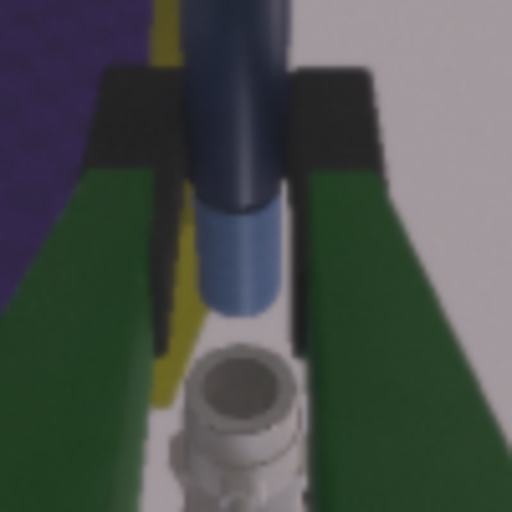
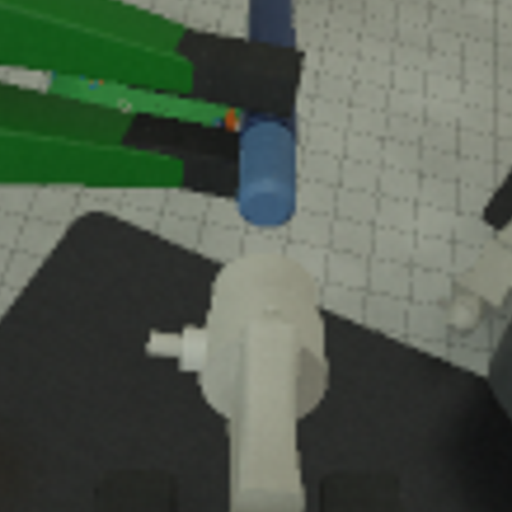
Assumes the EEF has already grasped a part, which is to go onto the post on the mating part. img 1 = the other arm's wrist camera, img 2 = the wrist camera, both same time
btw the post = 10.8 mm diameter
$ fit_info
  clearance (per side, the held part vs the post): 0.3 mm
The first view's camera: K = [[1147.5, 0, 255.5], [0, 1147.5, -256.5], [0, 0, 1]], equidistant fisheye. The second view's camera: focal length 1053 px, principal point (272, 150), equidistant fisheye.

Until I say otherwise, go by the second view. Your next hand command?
It's lined up and straight, so guide it straight on.
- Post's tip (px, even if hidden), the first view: (239, 293)
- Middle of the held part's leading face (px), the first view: (240, 387)
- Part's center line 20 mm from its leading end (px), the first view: (242, 450)
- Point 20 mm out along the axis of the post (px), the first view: (240, 372)
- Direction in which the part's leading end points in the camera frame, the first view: [0.00, -0.90, -0.43]
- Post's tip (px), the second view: (266, 209)
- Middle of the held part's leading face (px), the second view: (265, 293)
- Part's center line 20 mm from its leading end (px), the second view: (263, 378)
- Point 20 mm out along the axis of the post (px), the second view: (265, 277)
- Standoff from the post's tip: 24 mm
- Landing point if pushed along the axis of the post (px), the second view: (266, 209)
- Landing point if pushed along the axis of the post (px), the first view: (239, 293)
